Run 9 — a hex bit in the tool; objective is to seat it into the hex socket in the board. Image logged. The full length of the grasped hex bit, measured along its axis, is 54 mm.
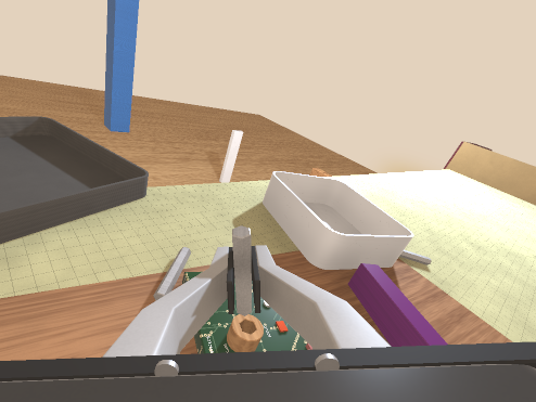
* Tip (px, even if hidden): (244, 309)
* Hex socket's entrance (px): (248, 326)
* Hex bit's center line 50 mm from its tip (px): (241, 239)
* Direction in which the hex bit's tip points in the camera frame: [0.04, 0.79, 0.61]
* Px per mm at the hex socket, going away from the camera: 1.4
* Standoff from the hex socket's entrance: 7.8 mm
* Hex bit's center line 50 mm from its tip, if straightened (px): (275, 235)
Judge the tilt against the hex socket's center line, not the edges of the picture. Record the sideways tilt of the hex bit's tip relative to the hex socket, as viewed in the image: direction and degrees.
Right, 14.5°
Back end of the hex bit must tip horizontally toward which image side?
Right
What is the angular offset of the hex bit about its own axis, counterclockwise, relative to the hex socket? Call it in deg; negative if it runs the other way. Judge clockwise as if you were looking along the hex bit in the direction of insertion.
-16.9
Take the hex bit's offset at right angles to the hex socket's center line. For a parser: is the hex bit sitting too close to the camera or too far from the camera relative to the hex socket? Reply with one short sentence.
It is too far from the camera.
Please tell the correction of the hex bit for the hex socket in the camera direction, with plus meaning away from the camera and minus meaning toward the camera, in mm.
-2.4 mm
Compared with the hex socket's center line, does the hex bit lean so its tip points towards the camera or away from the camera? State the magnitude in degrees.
Away, 11.9 deg
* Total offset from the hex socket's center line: 5.8 mm
